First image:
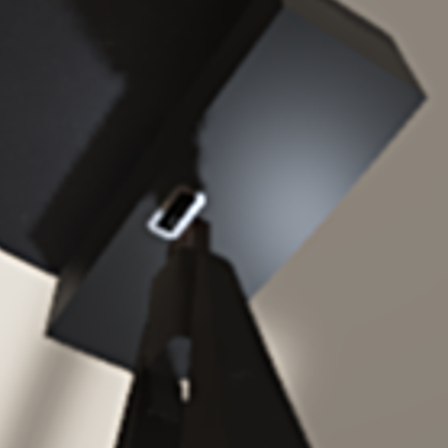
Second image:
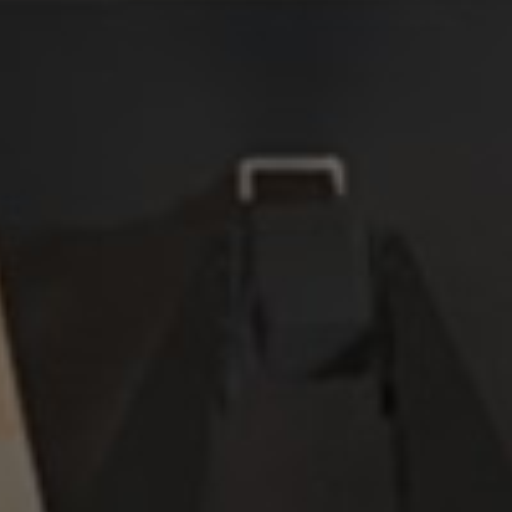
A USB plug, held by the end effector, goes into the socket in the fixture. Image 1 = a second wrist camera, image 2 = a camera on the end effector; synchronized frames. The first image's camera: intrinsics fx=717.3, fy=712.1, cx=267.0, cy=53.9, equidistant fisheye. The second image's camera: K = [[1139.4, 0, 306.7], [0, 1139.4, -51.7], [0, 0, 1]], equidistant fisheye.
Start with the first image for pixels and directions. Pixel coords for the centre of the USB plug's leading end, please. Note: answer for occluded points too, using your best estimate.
x=189, y=234
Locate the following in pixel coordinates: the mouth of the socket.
x=176, y=212
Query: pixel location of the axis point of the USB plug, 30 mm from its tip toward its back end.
x=182, y=337
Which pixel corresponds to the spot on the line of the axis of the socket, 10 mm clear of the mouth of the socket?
x=174, y=240
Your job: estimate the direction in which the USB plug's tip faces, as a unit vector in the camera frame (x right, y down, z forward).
[-0.04, -0.45, 0.89]
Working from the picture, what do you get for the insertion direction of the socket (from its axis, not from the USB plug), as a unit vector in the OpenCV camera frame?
[-0.07, -0.41, 0.91]
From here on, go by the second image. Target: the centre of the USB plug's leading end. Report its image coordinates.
x=290, y=183
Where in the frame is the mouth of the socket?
x=291, y=180
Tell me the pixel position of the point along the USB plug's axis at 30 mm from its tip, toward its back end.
x=313, y=321
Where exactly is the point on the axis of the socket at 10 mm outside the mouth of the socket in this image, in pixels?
x=293, y=219
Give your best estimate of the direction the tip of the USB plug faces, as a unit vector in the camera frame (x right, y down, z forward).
[-0.10, -0.36, 0.93]
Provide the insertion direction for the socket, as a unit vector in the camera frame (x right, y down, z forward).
[-0.04, -0.37, 0.93]
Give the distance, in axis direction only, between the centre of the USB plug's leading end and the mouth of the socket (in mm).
6.1 mm
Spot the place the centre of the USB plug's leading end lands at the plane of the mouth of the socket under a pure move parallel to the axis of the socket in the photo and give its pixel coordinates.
x=289, y=160
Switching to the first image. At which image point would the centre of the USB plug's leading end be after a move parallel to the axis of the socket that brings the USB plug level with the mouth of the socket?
x=189, y=218
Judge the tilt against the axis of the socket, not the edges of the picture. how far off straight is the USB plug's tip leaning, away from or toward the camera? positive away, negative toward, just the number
-3°
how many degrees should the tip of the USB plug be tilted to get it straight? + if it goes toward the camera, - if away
-3°
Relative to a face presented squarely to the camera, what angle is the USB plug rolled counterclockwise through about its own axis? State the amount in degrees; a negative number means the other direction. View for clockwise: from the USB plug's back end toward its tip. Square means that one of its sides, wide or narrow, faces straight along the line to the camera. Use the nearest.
-28
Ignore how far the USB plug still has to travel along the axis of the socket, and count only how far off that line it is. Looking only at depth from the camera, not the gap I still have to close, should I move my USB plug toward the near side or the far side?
Toward the near side.
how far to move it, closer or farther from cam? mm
closer, 1.5 mm
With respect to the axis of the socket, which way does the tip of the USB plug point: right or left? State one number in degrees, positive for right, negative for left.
2
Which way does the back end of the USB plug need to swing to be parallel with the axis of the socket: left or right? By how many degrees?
right, 2 degrees
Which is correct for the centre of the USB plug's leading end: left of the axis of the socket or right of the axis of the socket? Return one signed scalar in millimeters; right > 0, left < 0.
3.1
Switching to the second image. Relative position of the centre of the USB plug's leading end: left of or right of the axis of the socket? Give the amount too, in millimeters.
left, 0.1 mm
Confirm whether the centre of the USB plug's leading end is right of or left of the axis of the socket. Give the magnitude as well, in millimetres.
left, 0.1 mm
